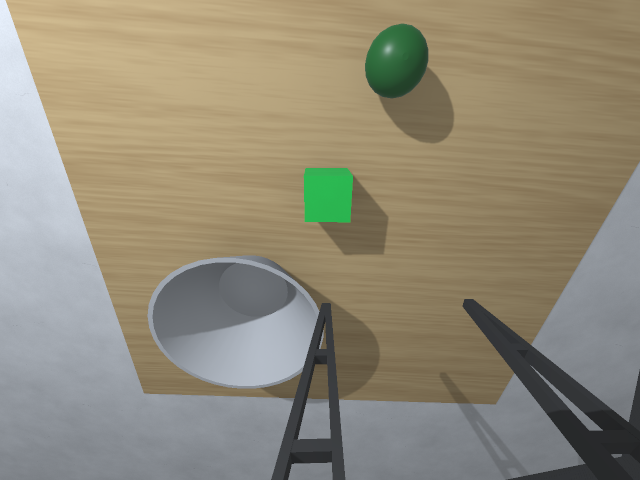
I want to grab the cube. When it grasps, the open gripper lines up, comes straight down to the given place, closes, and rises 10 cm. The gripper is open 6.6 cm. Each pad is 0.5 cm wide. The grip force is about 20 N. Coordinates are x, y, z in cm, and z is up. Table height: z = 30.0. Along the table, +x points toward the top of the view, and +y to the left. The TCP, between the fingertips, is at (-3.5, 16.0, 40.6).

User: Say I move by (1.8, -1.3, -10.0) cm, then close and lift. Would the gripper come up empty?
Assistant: Yes.
